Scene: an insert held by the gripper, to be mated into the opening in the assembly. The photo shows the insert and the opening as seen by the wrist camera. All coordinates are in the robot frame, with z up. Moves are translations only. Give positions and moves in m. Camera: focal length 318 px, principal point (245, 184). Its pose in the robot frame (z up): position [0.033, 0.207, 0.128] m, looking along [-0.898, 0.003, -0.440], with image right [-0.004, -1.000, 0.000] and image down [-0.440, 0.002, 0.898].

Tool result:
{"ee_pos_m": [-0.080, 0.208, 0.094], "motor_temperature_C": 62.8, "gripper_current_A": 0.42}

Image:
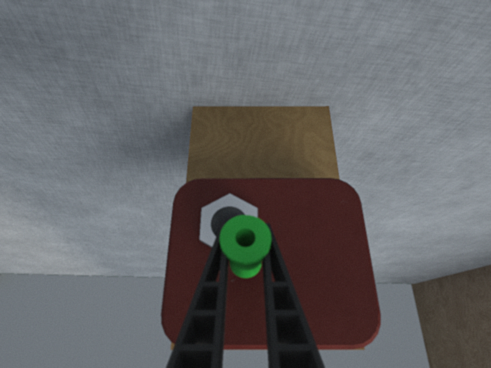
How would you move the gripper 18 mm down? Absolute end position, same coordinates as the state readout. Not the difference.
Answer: [-0.080, 0.208, 0.076]
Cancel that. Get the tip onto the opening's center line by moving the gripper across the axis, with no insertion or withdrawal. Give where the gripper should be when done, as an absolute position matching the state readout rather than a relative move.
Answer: [-0.080, 0.215, 0.078]
